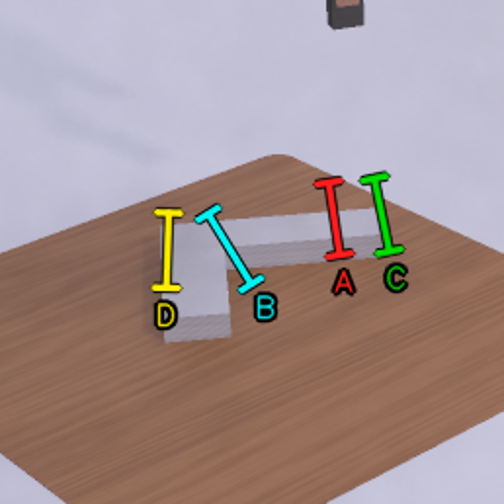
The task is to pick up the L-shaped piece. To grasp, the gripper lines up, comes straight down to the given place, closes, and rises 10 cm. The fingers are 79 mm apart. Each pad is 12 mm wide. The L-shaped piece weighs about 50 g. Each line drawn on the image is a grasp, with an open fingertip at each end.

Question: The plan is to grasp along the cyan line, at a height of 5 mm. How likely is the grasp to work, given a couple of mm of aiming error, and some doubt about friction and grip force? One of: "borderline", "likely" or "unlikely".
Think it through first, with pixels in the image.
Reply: Open fingertips: (208, 213) and (251, 284)
Way in: clear.
The fingers overlap it by 7 mm from their tips.
Width at the pads: 35 mm
Once gripped, the pads press on it about 10° from head-on.
Weight: about 50 g
Center of mass: (243, 260), 18 mm horizontally from the middle of where it's gripped
The pads can hold that.
Answer: likely
